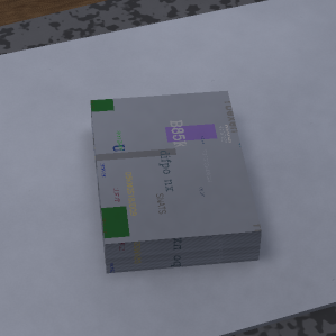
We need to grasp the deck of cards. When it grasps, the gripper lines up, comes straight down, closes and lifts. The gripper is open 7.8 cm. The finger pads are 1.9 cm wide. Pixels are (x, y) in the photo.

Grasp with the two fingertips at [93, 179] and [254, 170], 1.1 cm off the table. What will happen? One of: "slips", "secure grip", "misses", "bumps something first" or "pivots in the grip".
secure grip
